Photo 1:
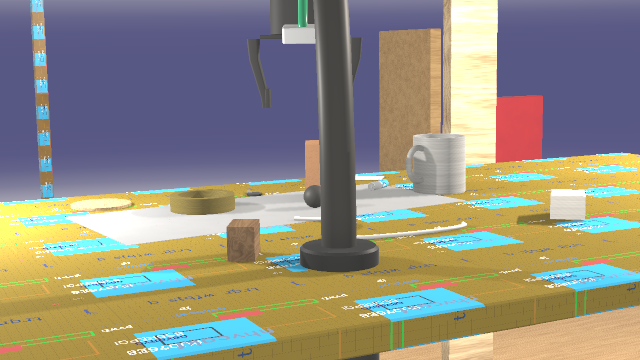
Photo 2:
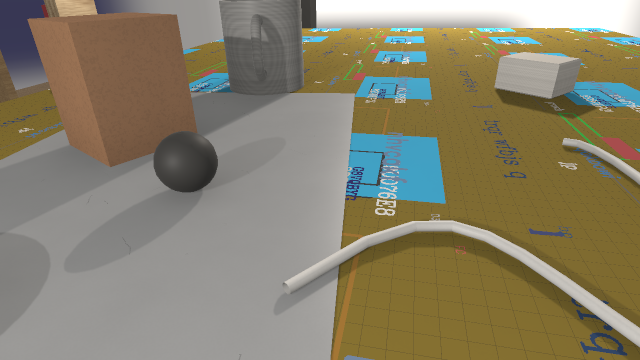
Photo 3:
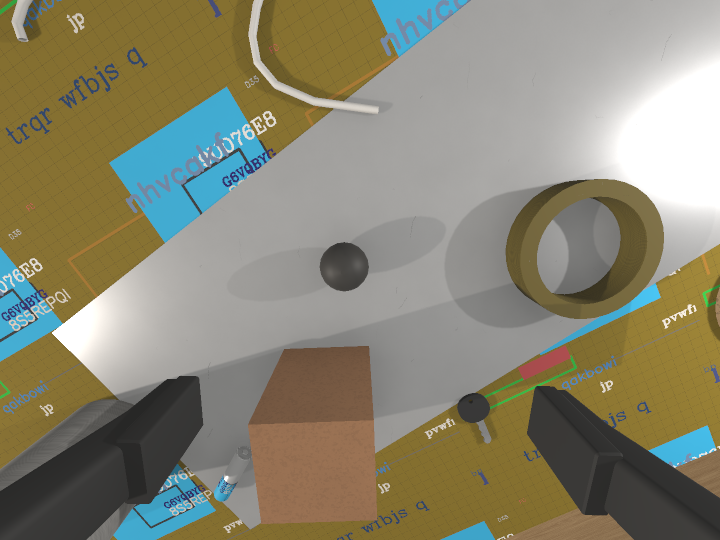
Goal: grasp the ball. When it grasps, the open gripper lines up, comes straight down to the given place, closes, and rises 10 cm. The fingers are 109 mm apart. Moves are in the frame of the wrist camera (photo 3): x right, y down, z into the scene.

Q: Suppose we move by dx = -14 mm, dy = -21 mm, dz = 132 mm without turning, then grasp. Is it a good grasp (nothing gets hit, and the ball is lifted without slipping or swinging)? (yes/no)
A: no
